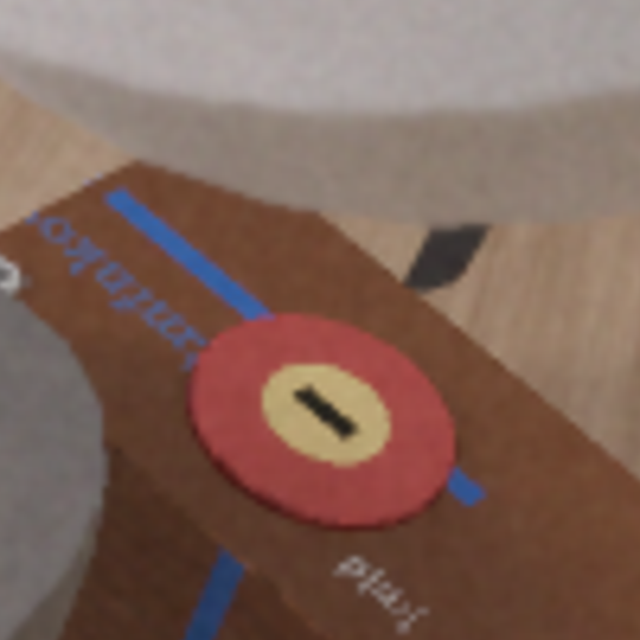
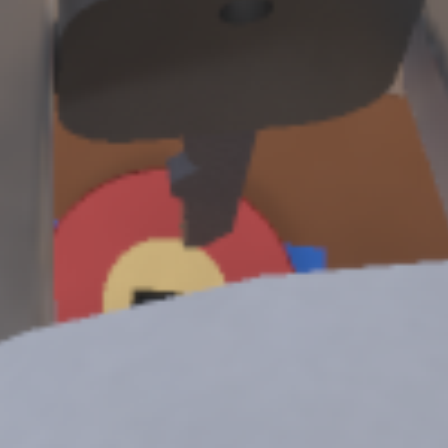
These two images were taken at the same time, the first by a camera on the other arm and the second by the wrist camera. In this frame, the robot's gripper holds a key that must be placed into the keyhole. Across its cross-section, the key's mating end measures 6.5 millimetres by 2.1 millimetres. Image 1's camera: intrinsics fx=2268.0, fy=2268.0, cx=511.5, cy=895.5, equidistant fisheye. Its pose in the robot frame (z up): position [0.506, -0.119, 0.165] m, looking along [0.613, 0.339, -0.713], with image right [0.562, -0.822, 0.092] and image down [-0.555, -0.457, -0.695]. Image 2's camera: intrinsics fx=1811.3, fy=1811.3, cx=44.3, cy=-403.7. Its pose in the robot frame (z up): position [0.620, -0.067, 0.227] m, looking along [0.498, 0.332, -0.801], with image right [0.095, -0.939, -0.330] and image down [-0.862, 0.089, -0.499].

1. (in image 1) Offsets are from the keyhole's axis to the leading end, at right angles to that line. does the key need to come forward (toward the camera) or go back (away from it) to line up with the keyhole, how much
forward, 2.8 mm
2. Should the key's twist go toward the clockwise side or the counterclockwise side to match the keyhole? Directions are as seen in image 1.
clockwise
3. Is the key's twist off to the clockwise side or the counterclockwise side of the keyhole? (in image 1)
counterclockwise
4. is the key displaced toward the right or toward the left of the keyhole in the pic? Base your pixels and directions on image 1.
toward the right
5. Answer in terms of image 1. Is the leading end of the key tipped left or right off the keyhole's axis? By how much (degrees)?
Left, 3°
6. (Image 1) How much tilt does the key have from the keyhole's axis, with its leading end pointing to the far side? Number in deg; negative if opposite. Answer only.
-9
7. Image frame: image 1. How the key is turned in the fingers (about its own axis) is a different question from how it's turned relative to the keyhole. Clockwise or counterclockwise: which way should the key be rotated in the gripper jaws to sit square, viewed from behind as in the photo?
Clockwise
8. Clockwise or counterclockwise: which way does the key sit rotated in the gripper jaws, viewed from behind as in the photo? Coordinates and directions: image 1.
Counterclockwise
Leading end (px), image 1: (415, 284)
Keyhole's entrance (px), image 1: (326, 412)
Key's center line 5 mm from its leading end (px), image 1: (439, 242)
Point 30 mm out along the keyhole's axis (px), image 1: (433, 182)
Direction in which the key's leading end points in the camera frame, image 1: [-0.45, 0.59, 0.67]
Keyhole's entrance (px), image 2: (166, 305)
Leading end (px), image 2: (192, 236)
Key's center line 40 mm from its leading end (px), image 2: (232, 37)
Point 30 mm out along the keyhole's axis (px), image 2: (188, 247)
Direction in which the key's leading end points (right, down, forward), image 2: [-0.01, 0.64, 0.77]
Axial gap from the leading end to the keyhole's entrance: 1.66 cm
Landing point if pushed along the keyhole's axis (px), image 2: (180, 268)
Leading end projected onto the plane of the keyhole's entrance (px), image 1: (357, 404)
